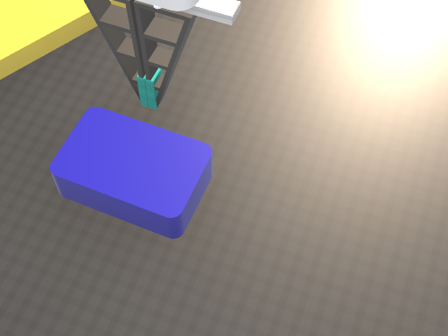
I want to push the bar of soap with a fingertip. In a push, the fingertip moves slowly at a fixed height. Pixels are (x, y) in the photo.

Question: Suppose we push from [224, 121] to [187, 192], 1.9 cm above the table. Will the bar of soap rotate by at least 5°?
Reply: Yes.
